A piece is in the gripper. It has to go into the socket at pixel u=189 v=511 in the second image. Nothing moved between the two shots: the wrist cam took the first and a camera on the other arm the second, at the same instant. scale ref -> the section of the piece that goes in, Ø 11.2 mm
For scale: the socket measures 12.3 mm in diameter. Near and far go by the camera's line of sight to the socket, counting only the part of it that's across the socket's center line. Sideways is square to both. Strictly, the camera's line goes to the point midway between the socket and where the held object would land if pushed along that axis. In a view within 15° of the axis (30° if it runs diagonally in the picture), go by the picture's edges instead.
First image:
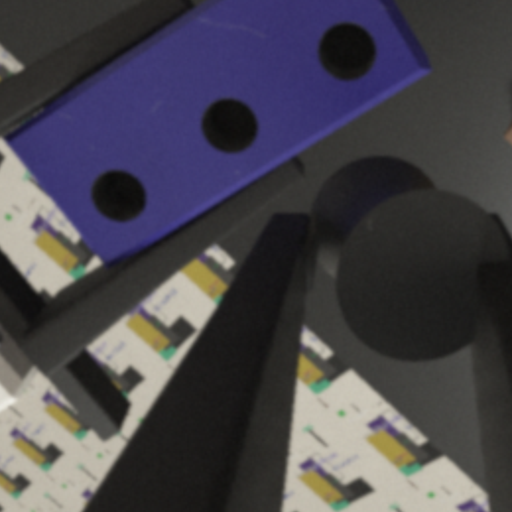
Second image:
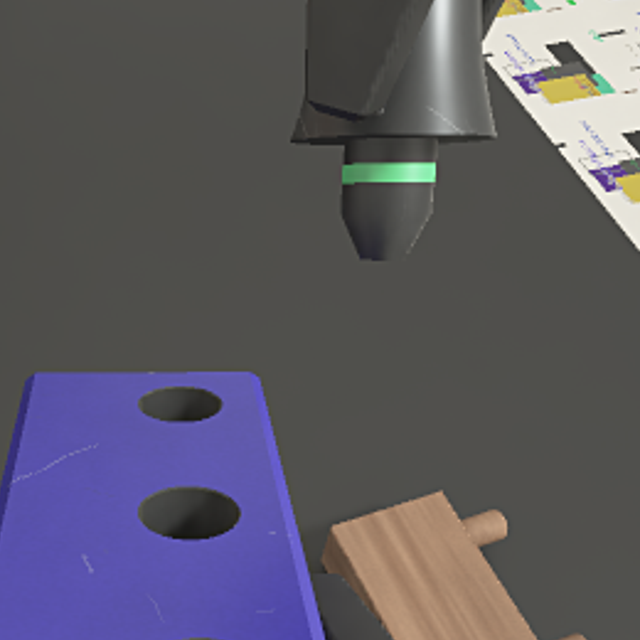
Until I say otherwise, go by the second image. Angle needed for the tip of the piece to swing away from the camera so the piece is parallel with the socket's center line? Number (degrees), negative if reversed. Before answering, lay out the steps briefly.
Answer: If it were straight, the piece would be seen about 73° from end-on
It's seen about 87° from end-on
Its tail end leans 87 - 73 = 14° farther from the camera, so its tip points closer to the camera
So: +14
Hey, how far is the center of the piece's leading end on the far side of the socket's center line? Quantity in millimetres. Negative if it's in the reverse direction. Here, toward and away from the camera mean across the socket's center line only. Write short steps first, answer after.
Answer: The second image: tip at [382, 259], socket at [189, 511]
The first image: tip at [363, 208], socket at [229, 125]
Let g be the gap along the axis, d the offset away from the second image's camera, and s the offset to the right in the second image
s ≈ 21.5 mm
In the second image it looks 32.8 mm out along the axis: 0.85 g + 0.52 d - 0.06 s = 32.8
In the first image it looks -4.3 mm out along the axis: 0.3 g - 0.86 d + 0.41 s = -4.3
Solving: g = 25.4 mm, d = 24.1 mm
So: +24.1
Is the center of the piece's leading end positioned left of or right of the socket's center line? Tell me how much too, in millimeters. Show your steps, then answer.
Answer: Tip at [382, 259], socket at [189, 511]
Gap along the axis ≈ 25.1 mm
Pushed straight in, it lands at [359, 435]
Its miss has a component of 162.8 px right
Scale that way ≈ 7.57 px/mm
Offset = 162.8 / 7.57 = 21.5 mm
So: 21.5 mm right
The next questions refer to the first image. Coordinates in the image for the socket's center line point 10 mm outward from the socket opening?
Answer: [220, 136]
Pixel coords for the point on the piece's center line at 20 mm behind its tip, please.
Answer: [384, 231]
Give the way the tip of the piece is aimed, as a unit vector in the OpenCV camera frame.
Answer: [-0.21, -0.19, 0.96]
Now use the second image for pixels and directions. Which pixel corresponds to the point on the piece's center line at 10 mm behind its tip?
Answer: [388, 175]
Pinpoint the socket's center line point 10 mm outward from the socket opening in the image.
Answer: [190, 440]
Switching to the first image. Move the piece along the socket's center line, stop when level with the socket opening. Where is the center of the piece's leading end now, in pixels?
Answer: [367, 171]
